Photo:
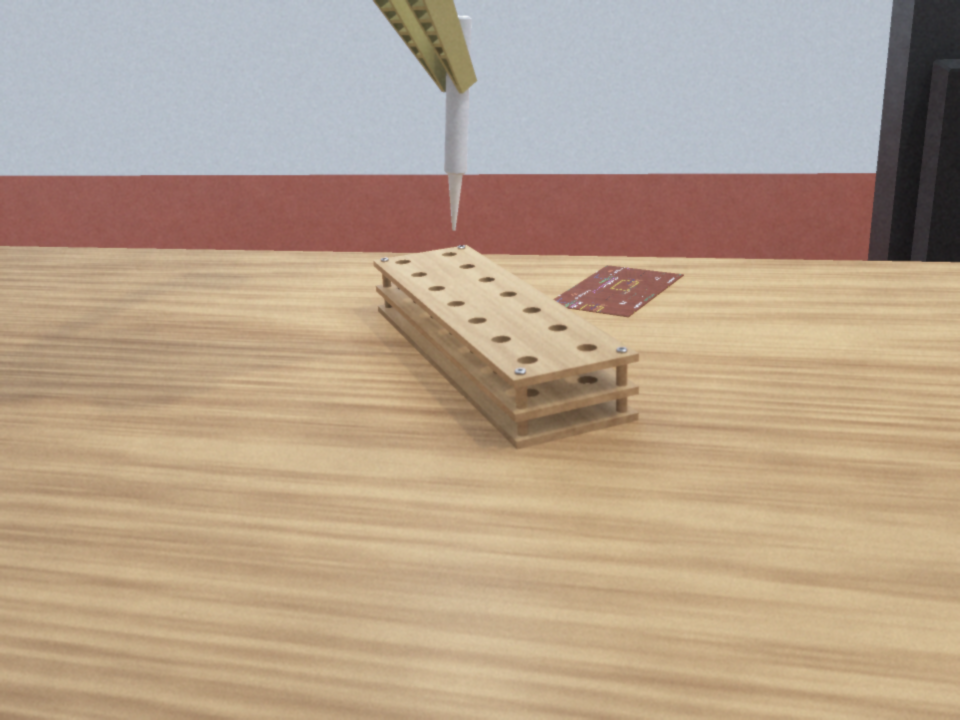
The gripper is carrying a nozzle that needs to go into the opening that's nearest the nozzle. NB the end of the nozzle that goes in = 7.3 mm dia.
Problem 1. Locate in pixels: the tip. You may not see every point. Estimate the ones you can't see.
(453, 230)
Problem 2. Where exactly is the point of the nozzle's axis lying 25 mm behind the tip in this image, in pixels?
(455, 180)
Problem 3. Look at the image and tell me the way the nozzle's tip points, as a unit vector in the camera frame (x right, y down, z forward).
[-0.04, 0.93, 0.37]
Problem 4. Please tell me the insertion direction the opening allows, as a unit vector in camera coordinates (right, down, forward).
[0.05, 0.92, 0.38]
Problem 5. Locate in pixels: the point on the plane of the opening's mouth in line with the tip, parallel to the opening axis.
(458, 302)
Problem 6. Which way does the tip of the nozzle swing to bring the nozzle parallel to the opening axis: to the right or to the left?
right
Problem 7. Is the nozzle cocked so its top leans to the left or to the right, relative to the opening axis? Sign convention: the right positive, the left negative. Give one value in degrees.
5
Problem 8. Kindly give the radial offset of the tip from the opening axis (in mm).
1.7
